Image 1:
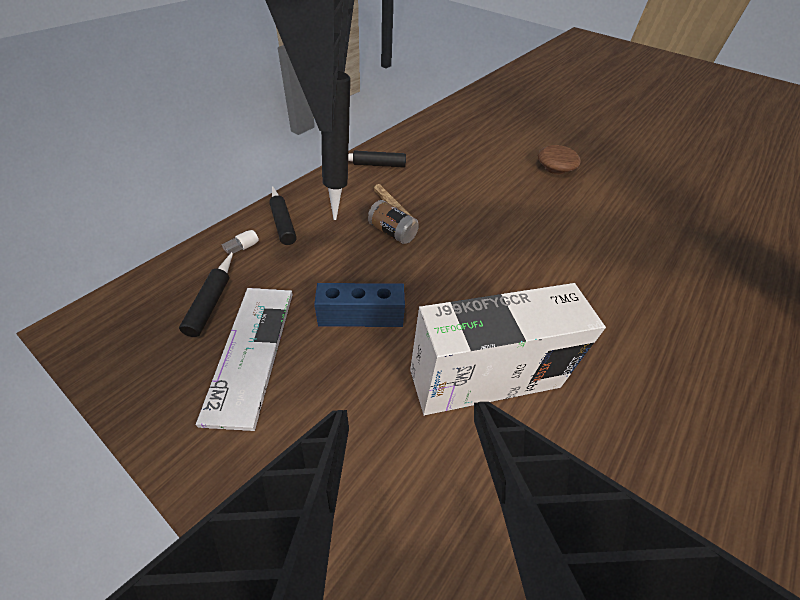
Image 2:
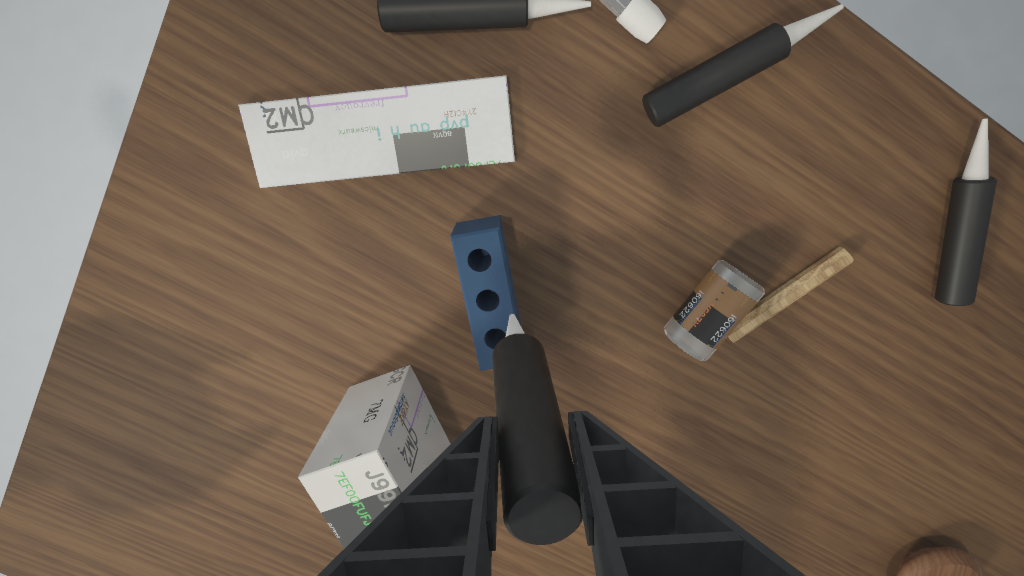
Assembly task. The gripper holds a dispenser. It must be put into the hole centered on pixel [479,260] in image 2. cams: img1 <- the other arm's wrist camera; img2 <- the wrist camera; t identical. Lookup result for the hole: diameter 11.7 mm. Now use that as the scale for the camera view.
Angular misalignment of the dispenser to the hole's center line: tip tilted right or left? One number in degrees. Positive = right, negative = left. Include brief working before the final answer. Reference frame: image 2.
Tip at [512, 316]
50 mm back along its center line: [524, 393]
If it were straight, that would be at [512, 384]
The difference has a component of 12.8 px right
At about 3.54 px/mm, that's 12.8 / 3.54 = 3.6 mm
Its back end leans asin(3.6 / 50) = 4° that way, so its tip points left
Final answer: -4
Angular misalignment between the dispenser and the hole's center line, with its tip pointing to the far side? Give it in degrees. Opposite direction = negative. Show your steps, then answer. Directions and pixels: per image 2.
If it were straight, the dispenser would be seen about 23° from end-on
It's seen about 26° from end-on
Its back end leans 26 - 23 = 3° to the far side, so its tip points to the near side
Final answer: -3
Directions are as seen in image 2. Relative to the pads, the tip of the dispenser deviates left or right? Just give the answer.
left
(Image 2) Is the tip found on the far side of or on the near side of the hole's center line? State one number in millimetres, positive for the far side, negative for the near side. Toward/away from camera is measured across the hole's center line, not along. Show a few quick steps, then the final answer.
Image 2: tip at [512, 316], hole at [479, 260]
Image 1: tip at [334, 219], hole at [332, 293]
Let g be the gap along the axis, d the offset away from image 2's camera, and s the offset to the right in image 2
s ≈ 15.9 mm
In image 2 it looks 17.9 mm out along the axis: 0.29 g + 0.95 d - 0.1 s = 17.9
In image 1 it looks 53.3 mm out along the axis: 0.67 g - 0.31 d + 0.67 s = 53.3
Solving: g = 64.1 mm, d = 1.0 mm
Final answer: +1.0
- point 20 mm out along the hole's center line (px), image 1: [330, 276]
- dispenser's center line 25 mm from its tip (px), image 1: [335, 188]
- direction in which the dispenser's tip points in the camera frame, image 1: [-0.11, 0.67, 0.73]
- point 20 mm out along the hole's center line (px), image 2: [476, 273]
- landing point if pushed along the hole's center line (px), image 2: [511, 265]
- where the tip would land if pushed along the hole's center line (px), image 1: [340, 280]
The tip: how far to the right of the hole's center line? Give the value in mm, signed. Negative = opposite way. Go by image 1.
+7.4
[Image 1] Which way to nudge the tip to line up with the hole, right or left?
left
